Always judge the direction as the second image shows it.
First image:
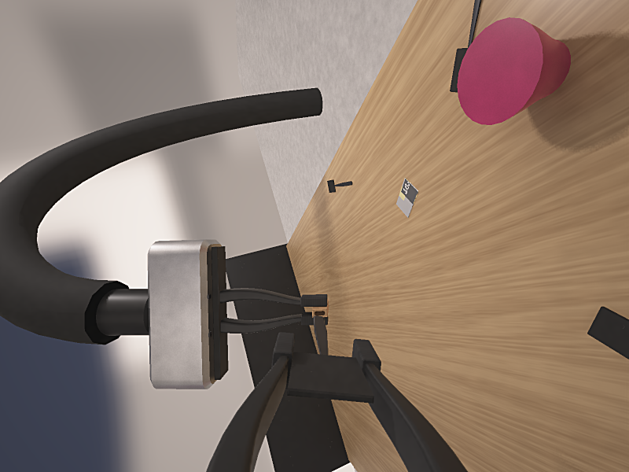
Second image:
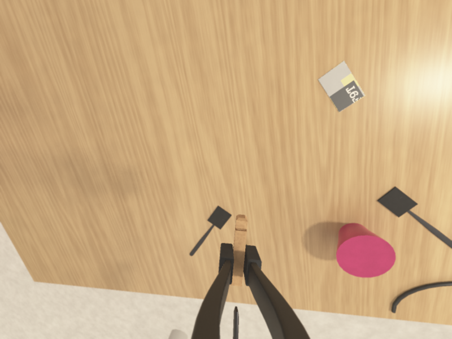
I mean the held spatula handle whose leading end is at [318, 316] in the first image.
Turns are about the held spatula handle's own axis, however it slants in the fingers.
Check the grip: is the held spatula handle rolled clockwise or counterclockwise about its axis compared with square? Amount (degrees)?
0.0°
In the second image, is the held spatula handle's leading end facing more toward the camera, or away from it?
toward
